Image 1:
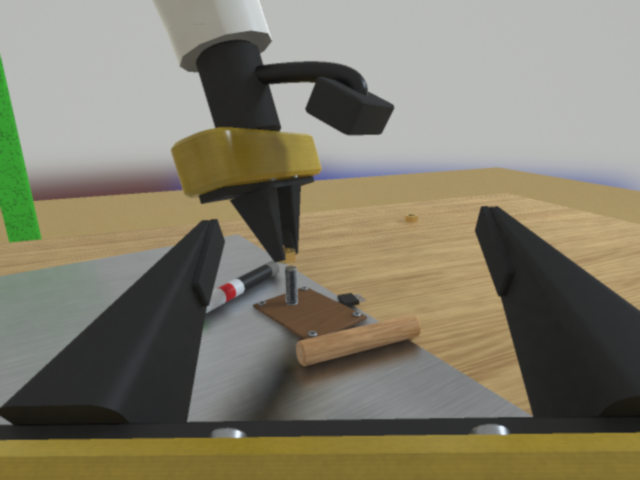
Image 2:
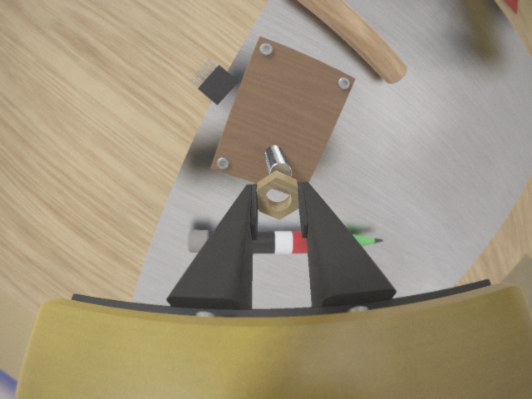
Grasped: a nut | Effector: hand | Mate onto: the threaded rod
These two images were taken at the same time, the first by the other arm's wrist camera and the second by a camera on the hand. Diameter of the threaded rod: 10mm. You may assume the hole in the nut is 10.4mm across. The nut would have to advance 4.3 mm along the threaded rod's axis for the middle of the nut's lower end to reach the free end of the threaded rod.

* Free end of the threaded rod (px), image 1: (290, 267)
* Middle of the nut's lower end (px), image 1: (285, 260)
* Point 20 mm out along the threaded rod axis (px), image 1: (289, 243)
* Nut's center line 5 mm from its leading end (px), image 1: (285, 254)
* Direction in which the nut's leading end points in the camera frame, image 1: [-0.03, 0.97, 0.22]
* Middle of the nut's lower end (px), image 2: (277, 190)
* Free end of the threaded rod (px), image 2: (280, 173)
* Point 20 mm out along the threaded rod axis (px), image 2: (287, 192)
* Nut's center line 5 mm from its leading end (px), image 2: (277, 195)
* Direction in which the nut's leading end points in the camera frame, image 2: [0.04, -0.43, 0.90]
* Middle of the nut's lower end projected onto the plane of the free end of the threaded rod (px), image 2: (276, 186)
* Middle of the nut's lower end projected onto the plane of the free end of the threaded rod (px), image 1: (285, 265)
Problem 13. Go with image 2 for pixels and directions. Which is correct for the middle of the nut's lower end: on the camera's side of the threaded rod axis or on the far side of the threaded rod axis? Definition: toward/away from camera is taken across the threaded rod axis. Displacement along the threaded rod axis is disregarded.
Far side
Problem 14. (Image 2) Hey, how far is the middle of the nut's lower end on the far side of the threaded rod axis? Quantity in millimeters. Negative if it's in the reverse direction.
5.5
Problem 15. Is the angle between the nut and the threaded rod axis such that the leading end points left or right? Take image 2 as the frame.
Right
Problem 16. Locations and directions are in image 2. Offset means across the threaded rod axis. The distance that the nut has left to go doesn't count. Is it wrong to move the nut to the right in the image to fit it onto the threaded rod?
No
